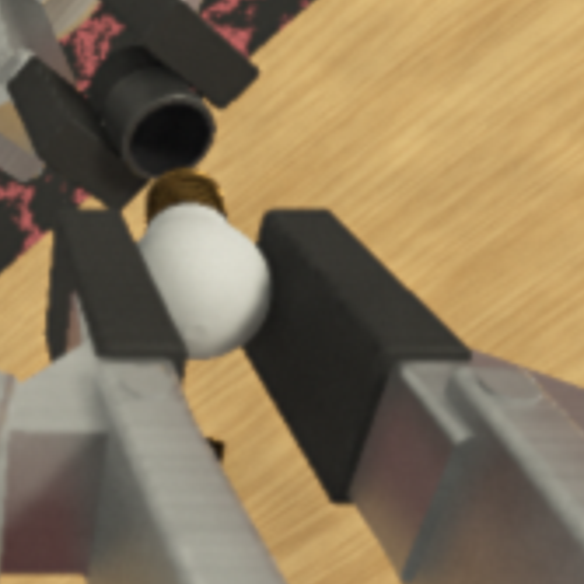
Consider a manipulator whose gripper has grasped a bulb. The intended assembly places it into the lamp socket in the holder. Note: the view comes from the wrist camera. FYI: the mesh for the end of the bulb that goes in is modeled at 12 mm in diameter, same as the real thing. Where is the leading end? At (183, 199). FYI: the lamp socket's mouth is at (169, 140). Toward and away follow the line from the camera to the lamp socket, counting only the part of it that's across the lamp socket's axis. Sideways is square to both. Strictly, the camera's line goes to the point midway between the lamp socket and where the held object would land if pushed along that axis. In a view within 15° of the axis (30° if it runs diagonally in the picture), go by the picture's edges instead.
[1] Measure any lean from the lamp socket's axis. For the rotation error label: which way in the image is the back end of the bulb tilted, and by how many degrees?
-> Left, 13°

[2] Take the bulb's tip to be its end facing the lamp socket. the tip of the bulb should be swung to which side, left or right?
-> left

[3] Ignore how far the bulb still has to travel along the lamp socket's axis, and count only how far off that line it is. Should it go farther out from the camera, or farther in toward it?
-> Farther in toward the camera, 2.3 mm.

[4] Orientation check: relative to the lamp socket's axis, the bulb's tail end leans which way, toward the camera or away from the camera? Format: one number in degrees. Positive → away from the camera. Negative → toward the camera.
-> -11

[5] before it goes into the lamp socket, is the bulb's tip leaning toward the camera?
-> no

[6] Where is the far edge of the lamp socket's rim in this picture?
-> (188, 166)

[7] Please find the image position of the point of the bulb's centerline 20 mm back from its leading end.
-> (190, 270)

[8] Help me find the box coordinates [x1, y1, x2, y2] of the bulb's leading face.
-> [146, 167, 222, 230]

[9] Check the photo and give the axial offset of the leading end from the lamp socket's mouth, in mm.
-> 13.1

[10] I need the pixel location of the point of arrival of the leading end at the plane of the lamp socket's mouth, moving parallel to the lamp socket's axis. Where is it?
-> (157, 161)

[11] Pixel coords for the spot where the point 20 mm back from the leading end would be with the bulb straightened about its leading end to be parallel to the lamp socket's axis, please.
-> (233, 272)
